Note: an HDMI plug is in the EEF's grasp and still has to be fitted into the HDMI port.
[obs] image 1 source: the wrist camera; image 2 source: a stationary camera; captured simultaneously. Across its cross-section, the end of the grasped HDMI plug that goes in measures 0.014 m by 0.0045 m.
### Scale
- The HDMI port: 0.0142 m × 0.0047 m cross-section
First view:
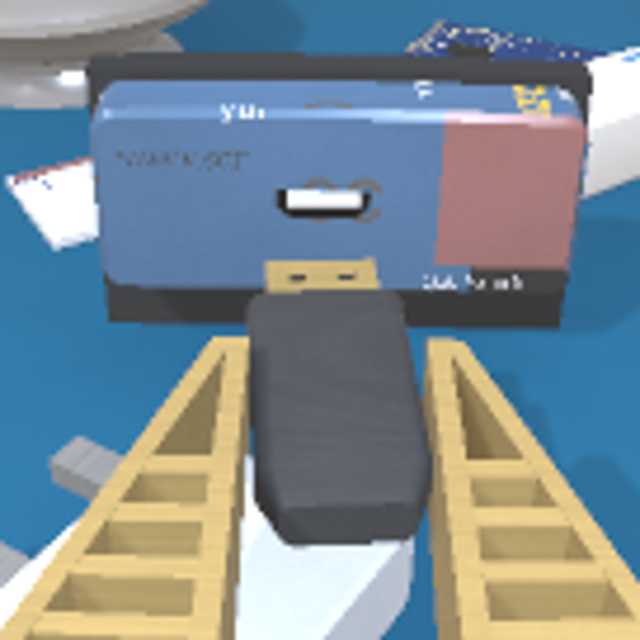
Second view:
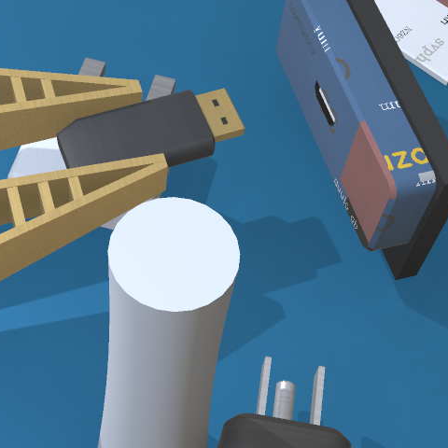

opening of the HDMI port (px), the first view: [323, 204]
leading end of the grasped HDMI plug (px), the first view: [319, 274]
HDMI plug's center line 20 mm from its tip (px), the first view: [330, 367]
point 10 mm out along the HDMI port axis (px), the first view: [322, 238]
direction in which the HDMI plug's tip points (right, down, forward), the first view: [-0.06, -0.61, 0.79]
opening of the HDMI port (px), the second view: [324, 105]
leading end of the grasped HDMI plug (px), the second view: [234, 113]
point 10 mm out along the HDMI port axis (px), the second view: [289, 112]
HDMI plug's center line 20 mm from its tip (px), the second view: [162, 132]
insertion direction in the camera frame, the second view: [0.96, -0.21, 0.17]
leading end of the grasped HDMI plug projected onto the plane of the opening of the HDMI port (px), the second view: [326, 94]
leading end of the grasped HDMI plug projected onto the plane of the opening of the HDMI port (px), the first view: [321, 181]
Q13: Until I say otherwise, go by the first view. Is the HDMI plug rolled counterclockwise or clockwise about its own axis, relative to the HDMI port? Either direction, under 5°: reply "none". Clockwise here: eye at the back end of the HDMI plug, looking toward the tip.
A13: none
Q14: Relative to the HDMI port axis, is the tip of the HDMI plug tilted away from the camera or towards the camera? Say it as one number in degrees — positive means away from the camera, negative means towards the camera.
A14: -0.7
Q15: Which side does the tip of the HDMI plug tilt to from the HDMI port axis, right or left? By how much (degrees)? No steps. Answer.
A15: 4.1° left
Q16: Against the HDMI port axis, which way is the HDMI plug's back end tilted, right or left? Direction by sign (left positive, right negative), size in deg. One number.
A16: -4.1
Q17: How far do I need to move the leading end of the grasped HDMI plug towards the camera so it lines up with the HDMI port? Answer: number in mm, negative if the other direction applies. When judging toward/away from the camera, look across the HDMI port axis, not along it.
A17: -4.0
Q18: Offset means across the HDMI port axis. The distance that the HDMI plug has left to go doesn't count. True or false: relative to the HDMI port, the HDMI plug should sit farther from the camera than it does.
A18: True
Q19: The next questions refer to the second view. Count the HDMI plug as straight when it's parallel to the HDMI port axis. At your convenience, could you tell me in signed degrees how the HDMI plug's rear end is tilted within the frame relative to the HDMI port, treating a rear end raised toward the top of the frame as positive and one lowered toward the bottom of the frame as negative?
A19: -3.7°
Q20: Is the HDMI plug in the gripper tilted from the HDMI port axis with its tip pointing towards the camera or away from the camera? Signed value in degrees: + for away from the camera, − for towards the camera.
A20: 1.8
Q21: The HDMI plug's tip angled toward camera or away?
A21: away
